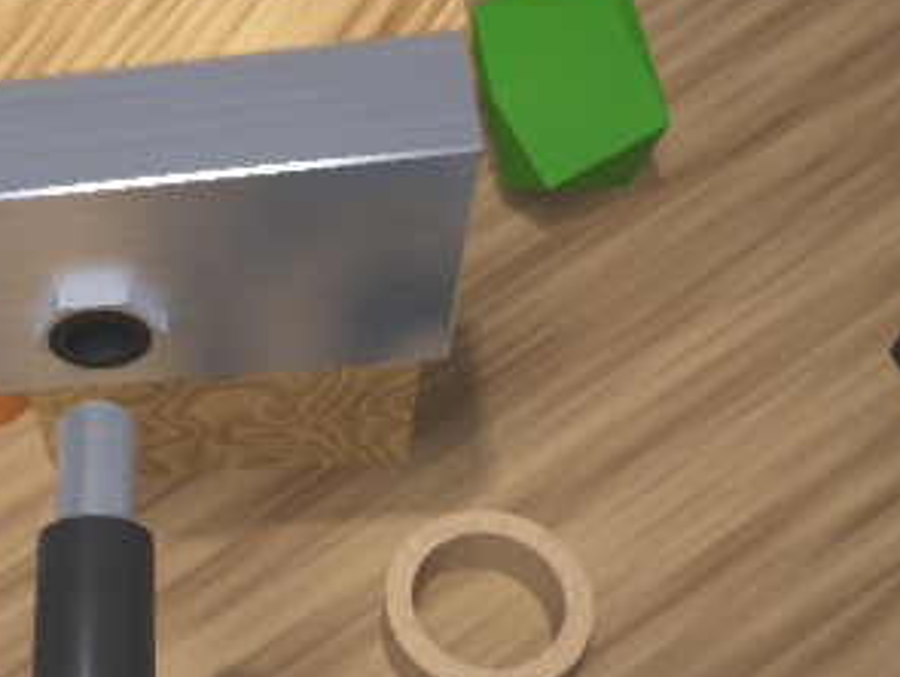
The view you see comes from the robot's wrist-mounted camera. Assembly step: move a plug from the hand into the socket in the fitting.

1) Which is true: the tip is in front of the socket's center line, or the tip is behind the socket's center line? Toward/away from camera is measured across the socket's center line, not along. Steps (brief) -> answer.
Tip at (98, 415), socket at (100, 340)
Gap along the axis ≈ 24.2 mm
Pushed straight in, it lands at (96, 228)
Its miss has a component of 111.8 px toward the viewer
Scale that way ≈ 5.06 px/mm
Offset = 111.8 / 5.06 = 22.1 mm
Answer: In front
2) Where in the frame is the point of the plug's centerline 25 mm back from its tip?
(93, 648)
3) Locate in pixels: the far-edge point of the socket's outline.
(100, 359)
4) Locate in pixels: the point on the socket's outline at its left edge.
(65, 340)
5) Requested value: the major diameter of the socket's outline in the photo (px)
69 px
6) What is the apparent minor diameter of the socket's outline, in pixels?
39 px
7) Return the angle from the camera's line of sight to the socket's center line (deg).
56°
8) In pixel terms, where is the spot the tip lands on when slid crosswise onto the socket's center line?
(102, 512)
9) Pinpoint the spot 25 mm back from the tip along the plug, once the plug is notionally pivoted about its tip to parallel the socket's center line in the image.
(101, 646)
